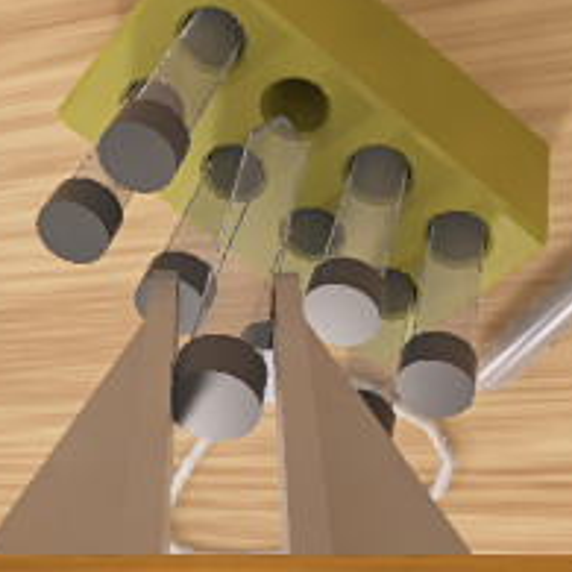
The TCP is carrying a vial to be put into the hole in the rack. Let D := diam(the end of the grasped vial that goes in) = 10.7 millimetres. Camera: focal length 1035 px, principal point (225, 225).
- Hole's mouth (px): (296, 109)
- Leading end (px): (281, 122)
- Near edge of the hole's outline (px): (307, 83)
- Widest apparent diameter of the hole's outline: 64 px
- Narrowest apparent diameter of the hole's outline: 54 px
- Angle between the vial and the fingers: 10 degrees
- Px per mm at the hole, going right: 5.3
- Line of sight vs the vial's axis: 30 degrees
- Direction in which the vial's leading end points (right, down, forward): [0.16, -0.57, 0.80]
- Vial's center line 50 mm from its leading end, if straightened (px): (210, 281)
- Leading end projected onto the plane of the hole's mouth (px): (281, 121)

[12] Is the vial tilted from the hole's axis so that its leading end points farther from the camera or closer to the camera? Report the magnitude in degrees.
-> Farther, 2 degrees

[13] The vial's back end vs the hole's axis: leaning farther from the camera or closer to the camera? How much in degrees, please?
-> Closer, 2 degrees

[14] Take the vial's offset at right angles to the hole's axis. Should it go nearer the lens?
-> Yes

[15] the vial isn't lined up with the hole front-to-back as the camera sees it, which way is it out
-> back, away from the camera

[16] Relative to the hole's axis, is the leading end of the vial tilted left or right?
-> Left

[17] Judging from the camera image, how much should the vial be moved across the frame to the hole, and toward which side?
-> 1.6 mm toward the right

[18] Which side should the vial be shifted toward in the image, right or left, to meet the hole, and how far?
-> Right, 1.6 mm
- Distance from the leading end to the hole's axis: 4.2 mm
